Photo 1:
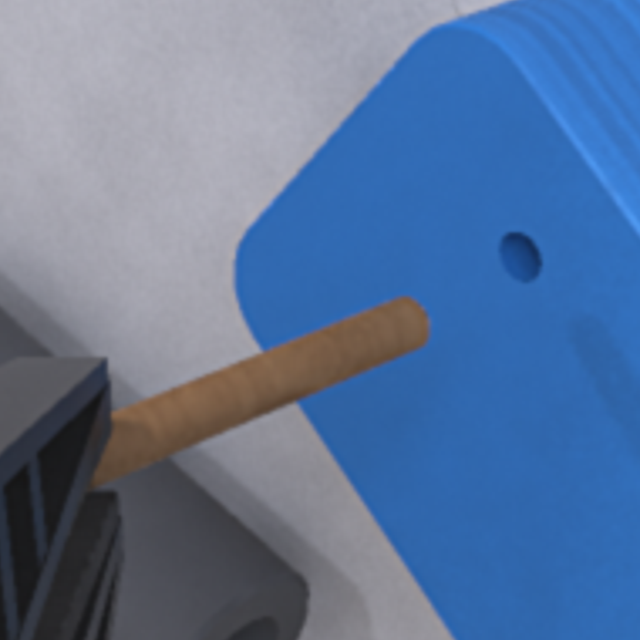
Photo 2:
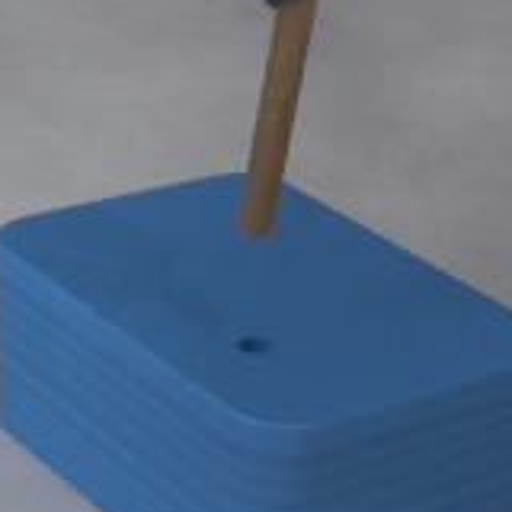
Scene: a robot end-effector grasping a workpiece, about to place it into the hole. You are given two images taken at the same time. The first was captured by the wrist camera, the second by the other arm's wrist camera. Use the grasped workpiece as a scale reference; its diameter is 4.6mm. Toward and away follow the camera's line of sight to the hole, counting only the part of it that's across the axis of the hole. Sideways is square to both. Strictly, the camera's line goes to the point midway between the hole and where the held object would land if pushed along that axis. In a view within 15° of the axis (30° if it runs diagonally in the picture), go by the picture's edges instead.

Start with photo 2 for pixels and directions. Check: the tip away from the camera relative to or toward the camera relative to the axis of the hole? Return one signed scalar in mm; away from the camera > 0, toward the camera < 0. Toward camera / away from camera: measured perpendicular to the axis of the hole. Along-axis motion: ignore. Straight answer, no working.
0.2
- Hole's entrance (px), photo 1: [520, 257]
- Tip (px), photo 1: [417, 319]
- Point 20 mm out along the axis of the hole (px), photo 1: [370, 333]
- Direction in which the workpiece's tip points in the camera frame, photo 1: [0.71, -0.24, 0.66]
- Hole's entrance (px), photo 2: [255, 345]
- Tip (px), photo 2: [253, 233]
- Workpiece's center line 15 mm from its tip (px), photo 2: [274, 121]
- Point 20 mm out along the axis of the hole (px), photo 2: [264, 201]
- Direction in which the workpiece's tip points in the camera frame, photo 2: [-0.18, 0.81, 0.56]
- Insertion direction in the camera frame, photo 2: [-0.06, 0.83, 0.55]
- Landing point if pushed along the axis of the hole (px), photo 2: [246, 344]
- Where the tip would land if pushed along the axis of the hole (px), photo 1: [530, 260]
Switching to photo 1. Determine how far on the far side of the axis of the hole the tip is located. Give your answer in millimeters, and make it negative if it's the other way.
-0.9
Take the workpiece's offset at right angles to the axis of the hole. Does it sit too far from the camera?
No.
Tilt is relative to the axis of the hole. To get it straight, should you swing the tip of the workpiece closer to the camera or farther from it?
farther
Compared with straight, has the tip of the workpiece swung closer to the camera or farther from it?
closer
